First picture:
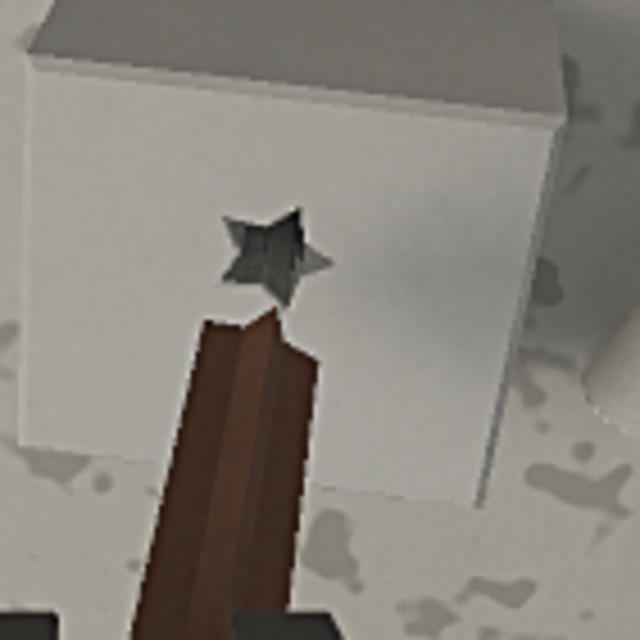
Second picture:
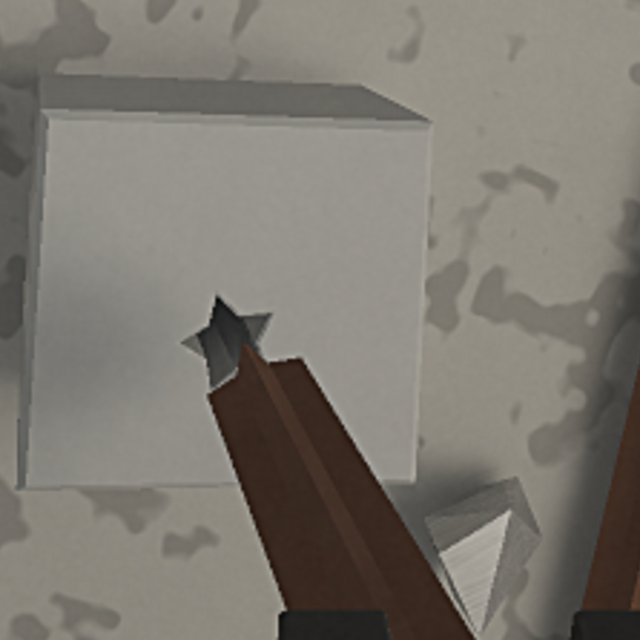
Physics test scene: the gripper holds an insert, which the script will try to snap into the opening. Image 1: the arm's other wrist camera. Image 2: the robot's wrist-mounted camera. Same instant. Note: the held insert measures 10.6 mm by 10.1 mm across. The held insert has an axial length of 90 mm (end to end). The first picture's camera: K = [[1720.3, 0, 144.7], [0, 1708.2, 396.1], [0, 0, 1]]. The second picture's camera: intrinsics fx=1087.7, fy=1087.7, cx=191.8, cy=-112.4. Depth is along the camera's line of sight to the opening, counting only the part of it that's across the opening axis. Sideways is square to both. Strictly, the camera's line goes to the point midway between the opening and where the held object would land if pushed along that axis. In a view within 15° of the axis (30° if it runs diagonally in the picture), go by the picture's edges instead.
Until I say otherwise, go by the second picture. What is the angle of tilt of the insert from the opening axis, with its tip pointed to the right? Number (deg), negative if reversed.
0
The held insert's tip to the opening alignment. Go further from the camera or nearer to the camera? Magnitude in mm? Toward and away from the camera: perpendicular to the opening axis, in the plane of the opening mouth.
0.8 mm further
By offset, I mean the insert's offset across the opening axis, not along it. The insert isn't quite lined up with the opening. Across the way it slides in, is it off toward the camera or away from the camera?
toward
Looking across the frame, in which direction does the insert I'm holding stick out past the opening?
To the right.
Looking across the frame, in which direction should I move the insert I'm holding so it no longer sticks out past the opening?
To the left.
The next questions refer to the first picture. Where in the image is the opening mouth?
(274, 258)
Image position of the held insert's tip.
(254, 355)
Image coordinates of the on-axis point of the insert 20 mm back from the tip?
(229, 494)
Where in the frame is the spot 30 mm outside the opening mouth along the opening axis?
(241, 442)
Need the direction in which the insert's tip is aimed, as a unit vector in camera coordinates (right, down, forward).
[0.15, -0.55, 0.82]
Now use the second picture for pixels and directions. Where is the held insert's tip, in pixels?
(259, 391)
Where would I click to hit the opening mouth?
(229, 343)
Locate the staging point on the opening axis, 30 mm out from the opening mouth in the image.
(289, 472)
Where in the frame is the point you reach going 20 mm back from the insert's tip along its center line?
(308, 492)
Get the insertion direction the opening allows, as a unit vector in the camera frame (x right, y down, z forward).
[-0.15, 0.03, 0.99]
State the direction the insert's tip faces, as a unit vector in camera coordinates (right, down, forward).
[-0.15, 0.03, 0.99]
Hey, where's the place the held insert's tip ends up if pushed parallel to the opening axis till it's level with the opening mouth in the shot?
(231, 334)
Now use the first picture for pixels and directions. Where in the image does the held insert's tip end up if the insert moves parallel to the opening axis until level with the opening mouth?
(270, 268)
